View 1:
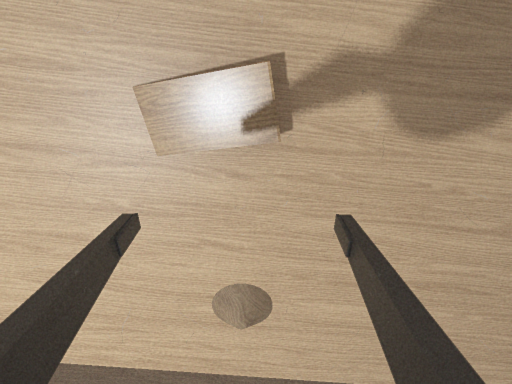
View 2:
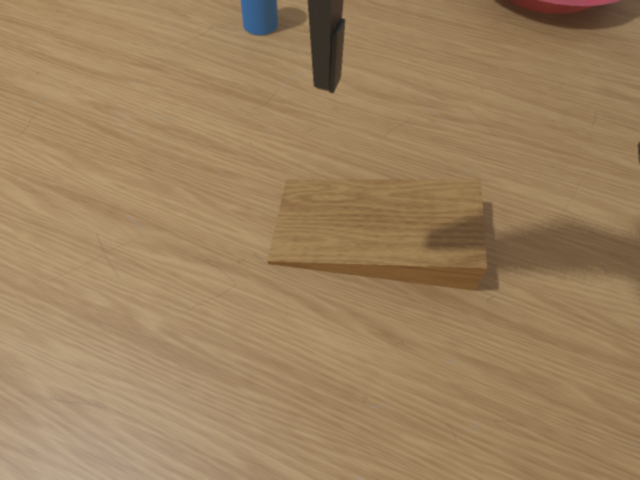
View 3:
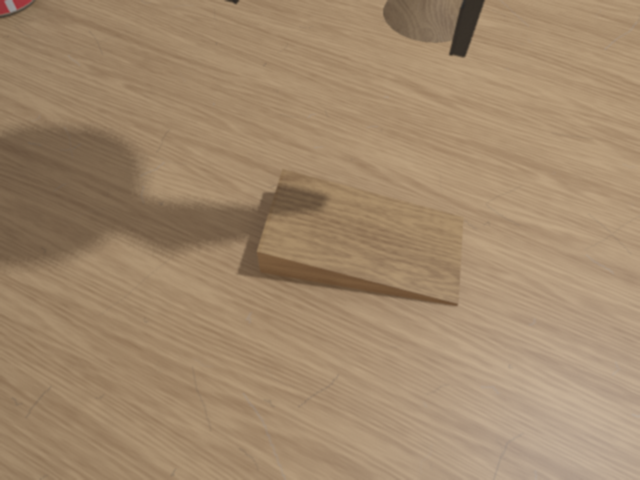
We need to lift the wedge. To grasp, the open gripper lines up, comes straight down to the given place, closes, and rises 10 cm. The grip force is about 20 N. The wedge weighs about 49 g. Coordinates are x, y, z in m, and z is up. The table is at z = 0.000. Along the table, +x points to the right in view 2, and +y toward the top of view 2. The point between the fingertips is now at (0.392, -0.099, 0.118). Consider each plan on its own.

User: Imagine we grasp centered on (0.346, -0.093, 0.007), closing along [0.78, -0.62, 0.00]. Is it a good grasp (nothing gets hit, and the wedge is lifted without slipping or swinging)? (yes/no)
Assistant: no

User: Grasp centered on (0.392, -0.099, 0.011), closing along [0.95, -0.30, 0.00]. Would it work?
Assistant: No

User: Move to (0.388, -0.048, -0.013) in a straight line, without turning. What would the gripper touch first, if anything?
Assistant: The wedge
